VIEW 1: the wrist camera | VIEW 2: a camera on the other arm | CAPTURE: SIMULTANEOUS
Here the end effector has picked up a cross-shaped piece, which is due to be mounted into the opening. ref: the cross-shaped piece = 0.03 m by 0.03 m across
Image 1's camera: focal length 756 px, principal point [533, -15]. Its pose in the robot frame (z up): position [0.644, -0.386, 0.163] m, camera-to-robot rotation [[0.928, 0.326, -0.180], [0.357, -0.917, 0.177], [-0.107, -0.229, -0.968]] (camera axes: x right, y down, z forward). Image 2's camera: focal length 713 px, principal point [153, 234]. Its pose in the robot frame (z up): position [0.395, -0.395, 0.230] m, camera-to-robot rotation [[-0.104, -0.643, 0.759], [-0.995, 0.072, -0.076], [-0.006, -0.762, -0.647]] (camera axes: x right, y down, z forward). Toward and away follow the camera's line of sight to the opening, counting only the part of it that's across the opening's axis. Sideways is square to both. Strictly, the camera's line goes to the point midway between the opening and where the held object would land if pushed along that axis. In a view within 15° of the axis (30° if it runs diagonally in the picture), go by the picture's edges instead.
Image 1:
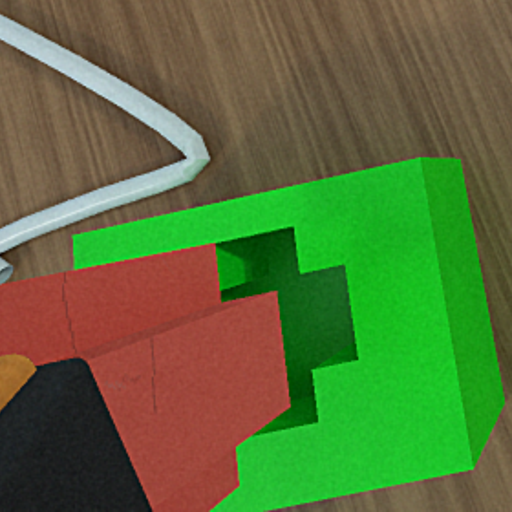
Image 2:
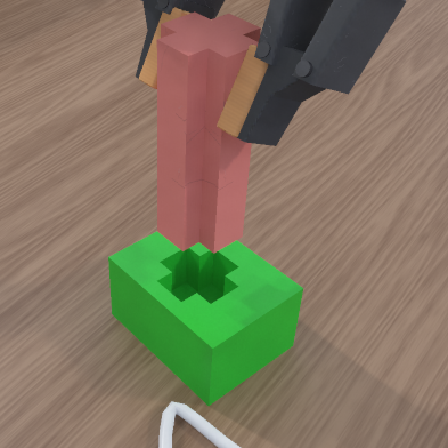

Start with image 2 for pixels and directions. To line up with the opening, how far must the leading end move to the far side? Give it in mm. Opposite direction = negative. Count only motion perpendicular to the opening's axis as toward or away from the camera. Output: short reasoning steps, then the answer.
Image 2: leading end at [200, 224], opening at [198, 273]
Image 1: leading end at [175, 370], opening at [262, 330]
Let g be the gap along the axis, d the offset away from image 2's camera, and s the offset to the right in image 2
s ≈ -0.1 mm
In image 2 it looks 18.4 mm out along the axis: 0.73 g + 0.69 d = 18.4
In image 1 it looks 11.4 mm out along the axis: 0.45 g - 0.5 d + 0.74 s = 11.4
Solving: g = 25.3 mm, d = -0.1 mm
Answer: +0.1

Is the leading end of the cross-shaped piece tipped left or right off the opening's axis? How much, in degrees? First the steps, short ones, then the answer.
Leading end at [200, 224]
50 mm back along its center line: [206, 107]
If it were straight, that would be at [206, 107]
The difference has a component of 0.0 px left
At about 3.04 px/mm, that's 0.0 / 3.04 = 0.0 mm
Its back end leans asin(0.0 / 50) = 0° that way
Answer: 0°

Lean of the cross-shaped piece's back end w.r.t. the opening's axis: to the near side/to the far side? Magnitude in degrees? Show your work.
Leading end at [200, 224]
50 mm back along its center line: [206, 107]
If it were straight, that would be at [206, 107]
The difference has a component of 0.0 px to the far side
At about 1.55 px/mm, that's 0.0 / 1.55 = 0.0 mm
Its back end leans asin(0.0 / 50) = 0° that way
Answer: 0°
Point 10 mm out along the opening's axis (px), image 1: [232, 344]
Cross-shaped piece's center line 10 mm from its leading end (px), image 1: [128, 392]
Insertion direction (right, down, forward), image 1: [0.11, 0.23, 0.97]
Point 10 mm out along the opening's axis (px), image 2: [199, 255]
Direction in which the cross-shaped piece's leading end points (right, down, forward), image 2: [0.01, 0.76, 0.65]
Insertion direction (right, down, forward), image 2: [0.01, 0.76, 0.65]
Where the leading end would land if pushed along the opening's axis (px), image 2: [198, 273]
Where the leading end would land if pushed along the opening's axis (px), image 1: [262, 329]
